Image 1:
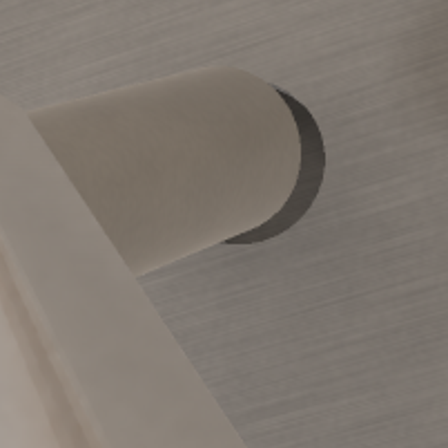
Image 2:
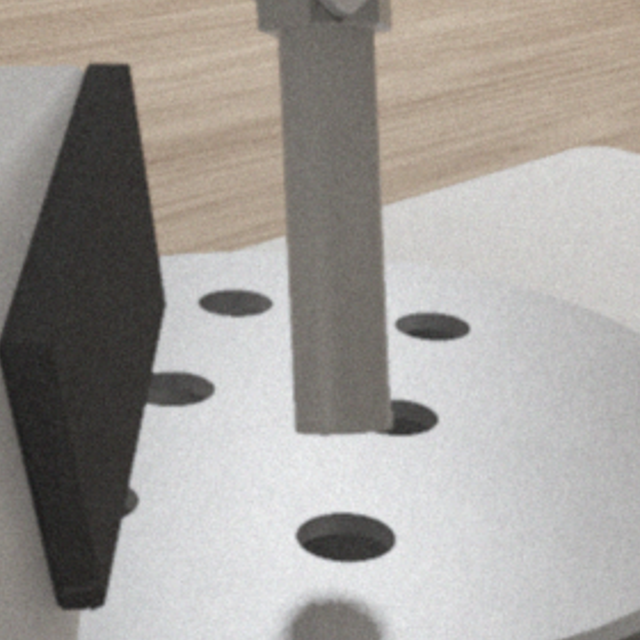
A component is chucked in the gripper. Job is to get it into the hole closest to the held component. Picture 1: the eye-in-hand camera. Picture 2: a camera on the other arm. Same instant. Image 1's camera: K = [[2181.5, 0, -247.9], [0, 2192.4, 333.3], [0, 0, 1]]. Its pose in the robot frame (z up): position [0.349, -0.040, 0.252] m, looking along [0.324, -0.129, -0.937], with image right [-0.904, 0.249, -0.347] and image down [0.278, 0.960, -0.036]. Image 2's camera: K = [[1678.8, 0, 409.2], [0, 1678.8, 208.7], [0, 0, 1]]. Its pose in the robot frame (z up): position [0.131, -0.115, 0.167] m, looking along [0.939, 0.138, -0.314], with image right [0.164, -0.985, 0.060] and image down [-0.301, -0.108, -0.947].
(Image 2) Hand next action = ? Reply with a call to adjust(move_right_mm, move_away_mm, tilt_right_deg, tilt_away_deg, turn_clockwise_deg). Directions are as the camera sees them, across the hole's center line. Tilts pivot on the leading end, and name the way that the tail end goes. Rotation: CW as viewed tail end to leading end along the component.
adjust(1.4, 0.2, 6, -19, 0)
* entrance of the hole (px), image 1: [240, 161]
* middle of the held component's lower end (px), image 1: [219, 150]
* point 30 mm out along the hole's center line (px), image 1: [193, 124]
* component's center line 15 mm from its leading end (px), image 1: [152, 172]
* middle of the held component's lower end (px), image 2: [343, 429]
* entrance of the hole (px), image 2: [346, 536]
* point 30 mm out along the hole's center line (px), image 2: [355, 368]
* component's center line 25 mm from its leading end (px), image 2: [336, 273]
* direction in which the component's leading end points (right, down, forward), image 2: [0.04, 1.00, -0.01]
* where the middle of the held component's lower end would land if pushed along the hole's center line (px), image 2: [337, 536]
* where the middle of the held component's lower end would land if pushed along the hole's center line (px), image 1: [247, 172]
